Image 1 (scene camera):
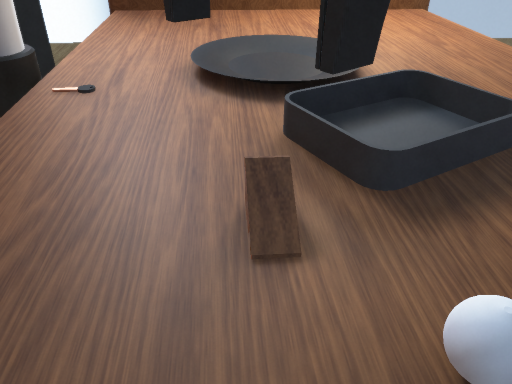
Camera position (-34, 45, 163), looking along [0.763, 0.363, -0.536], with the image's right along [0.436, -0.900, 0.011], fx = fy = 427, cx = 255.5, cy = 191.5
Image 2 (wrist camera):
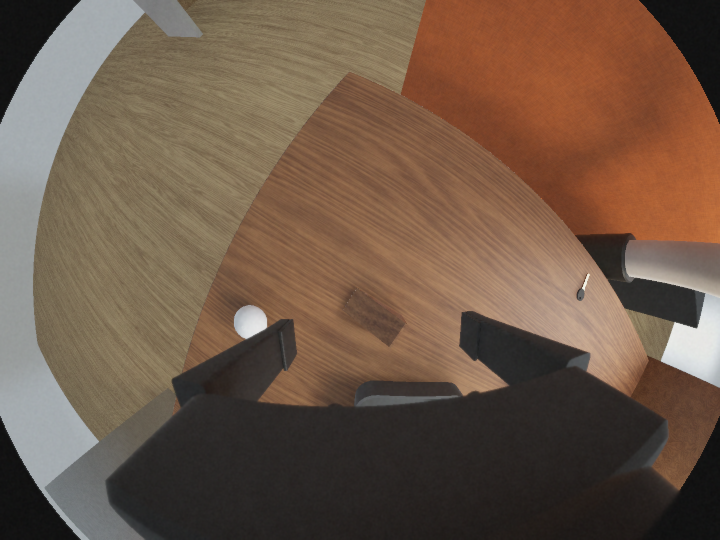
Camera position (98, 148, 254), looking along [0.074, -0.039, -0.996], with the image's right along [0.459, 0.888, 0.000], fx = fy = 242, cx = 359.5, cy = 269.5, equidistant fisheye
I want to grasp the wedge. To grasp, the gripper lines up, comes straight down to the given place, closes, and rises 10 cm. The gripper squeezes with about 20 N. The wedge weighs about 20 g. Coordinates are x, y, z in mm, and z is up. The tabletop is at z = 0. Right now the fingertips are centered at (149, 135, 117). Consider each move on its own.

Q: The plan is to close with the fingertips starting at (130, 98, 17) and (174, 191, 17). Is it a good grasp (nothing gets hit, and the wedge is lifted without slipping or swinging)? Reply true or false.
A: false

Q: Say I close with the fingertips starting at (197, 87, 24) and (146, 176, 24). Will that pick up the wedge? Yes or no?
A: Yes
